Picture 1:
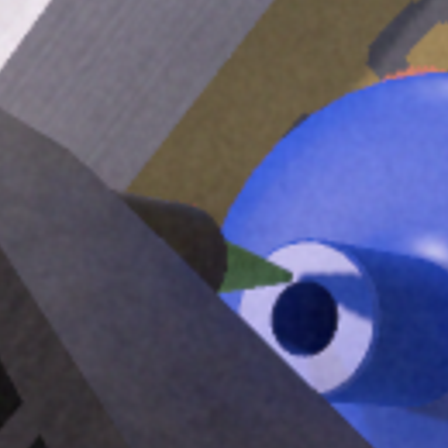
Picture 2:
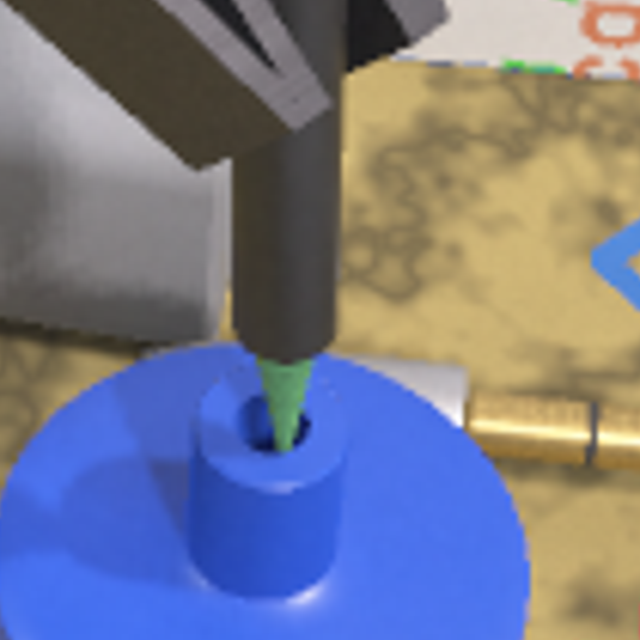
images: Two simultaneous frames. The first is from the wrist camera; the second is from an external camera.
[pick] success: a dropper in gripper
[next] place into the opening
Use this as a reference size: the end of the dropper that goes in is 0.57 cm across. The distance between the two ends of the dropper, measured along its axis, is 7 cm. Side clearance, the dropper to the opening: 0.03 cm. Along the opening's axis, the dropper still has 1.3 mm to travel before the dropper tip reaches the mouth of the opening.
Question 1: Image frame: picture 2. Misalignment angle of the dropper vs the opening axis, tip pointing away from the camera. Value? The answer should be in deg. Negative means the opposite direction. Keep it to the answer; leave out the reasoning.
0

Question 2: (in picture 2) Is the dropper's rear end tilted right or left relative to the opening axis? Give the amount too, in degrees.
left, 3°

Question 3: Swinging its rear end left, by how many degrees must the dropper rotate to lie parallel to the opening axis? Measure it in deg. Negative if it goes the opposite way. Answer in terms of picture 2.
-3

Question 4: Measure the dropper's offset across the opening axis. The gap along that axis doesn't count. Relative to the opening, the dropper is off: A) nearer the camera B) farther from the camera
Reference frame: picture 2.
A

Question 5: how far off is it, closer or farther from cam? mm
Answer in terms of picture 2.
closer, 3.2 mm
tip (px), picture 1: (286, 276)
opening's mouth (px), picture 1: (304, 318)
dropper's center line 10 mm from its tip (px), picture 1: (223, 267)
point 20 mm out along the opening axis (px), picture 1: (161, 300)
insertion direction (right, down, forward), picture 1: [0.69, 0.12, 0.71]
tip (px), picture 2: (284, 447)
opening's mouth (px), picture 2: (272, 423)
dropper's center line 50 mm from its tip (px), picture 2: (288, 45)
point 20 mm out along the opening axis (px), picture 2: (285, 275)
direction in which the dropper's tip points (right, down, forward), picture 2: [0.08, 0.69, 0.72]
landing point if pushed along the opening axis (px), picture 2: (283, 456)
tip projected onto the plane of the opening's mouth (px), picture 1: (294, 277)

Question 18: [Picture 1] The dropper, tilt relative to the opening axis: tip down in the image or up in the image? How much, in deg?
0°

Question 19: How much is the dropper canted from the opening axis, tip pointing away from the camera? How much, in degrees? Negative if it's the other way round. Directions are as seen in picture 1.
3
